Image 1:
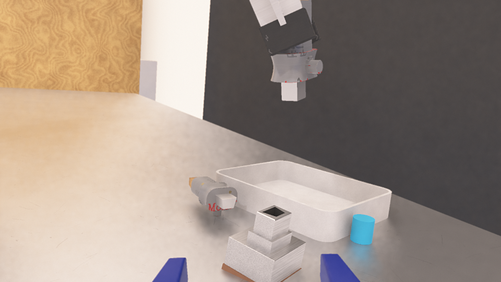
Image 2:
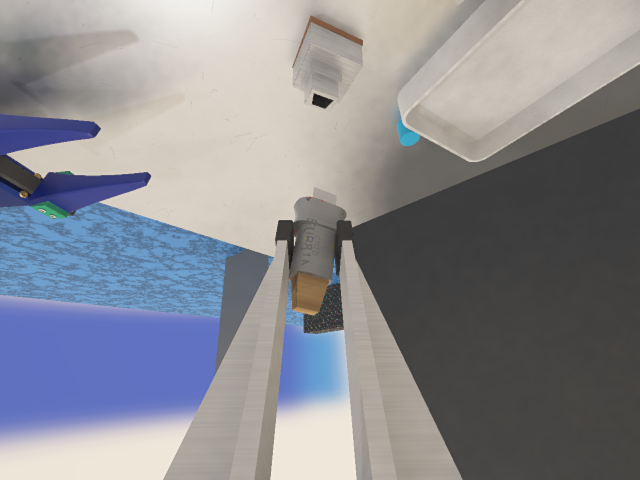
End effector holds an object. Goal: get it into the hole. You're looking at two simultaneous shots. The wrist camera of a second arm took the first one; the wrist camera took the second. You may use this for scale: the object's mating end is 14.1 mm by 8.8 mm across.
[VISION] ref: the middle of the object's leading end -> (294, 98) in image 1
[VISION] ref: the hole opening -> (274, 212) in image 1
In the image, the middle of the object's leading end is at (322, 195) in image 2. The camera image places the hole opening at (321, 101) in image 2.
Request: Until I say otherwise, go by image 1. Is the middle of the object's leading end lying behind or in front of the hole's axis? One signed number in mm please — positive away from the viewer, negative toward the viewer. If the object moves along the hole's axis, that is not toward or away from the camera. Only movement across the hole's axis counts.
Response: +0.8

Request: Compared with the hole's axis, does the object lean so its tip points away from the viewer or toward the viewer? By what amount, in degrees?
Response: away, 6.0°

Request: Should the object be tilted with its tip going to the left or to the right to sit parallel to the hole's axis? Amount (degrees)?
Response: left, 12.0°

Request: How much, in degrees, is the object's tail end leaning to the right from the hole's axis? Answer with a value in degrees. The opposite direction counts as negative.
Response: -12.0

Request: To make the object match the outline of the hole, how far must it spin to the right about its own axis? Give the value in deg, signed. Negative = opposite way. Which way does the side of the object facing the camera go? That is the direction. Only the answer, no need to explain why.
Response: -1.5

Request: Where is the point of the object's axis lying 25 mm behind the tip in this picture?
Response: (293, 54)

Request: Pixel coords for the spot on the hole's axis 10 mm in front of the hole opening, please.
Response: (277, 196)

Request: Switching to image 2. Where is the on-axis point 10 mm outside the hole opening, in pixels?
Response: (321, 113)

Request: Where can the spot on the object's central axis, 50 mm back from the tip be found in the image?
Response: (310, 274)

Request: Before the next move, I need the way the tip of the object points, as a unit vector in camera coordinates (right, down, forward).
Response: [0.12, -0.86, 0.50]

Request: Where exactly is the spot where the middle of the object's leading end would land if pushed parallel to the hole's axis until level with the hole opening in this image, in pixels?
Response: (322, 100)

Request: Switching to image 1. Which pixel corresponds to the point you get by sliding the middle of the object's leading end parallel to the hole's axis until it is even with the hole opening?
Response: (272, 211)

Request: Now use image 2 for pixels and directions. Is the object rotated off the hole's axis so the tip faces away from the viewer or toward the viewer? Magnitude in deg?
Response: away, 11.5°

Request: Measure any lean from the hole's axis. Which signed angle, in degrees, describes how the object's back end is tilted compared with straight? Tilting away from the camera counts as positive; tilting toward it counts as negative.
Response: -11.5°
